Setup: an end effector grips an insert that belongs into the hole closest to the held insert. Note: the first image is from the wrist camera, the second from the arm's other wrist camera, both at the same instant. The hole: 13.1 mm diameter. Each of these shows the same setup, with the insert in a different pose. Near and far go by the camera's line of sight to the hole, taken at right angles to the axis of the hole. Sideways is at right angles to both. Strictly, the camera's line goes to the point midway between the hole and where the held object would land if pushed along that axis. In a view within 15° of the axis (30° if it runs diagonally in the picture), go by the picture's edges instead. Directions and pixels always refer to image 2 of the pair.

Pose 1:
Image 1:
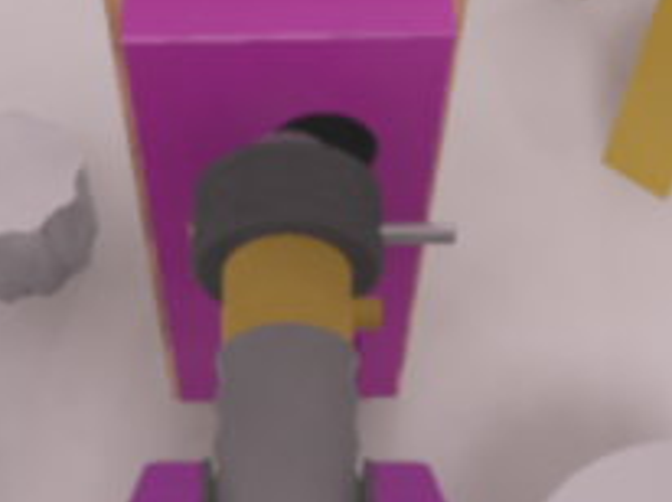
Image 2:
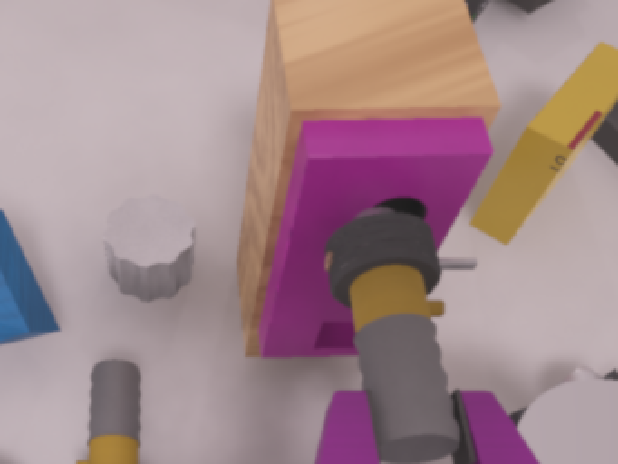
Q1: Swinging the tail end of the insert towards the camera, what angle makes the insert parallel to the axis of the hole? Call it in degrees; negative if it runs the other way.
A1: -2

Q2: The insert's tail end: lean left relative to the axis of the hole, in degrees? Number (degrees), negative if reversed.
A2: 1
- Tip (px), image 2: (374, 223)

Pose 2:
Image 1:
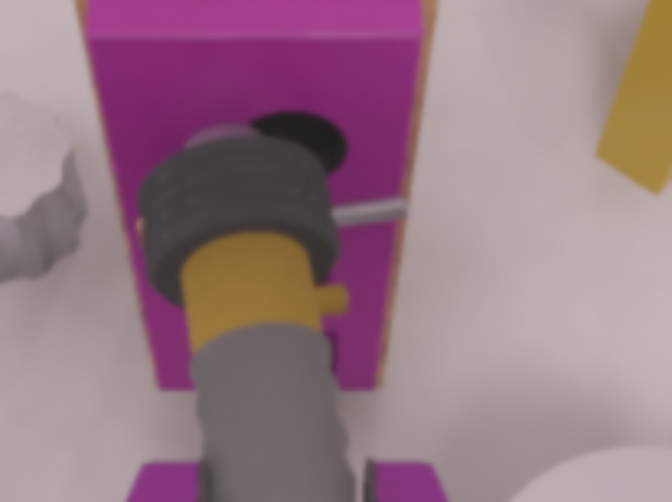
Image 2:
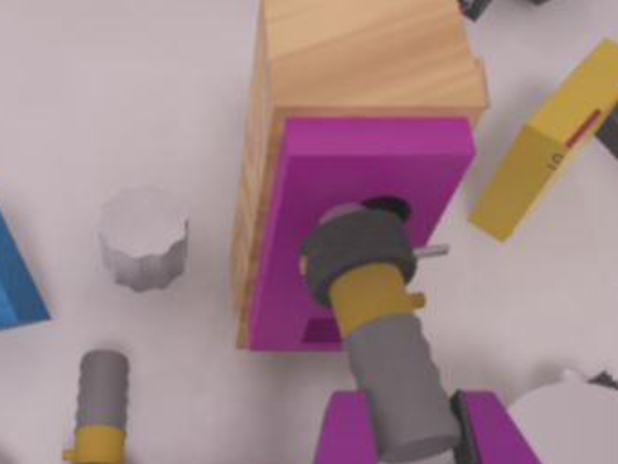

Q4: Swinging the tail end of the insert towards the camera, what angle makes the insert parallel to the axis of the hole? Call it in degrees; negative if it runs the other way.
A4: 3

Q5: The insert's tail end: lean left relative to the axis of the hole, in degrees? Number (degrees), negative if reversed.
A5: -8

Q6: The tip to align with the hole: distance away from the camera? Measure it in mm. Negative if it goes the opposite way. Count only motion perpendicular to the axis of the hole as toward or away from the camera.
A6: 3
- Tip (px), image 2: (342, 218)
